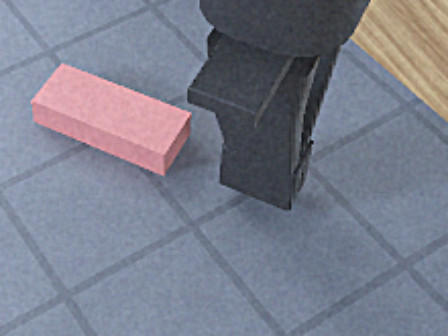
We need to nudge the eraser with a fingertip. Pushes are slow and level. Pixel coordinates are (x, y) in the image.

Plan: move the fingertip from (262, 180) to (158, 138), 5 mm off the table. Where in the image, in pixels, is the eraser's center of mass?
(110, 117)

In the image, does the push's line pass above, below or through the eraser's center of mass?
Through it

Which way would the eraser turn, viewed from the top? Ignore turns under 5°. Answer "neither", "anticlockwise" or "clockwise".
neither
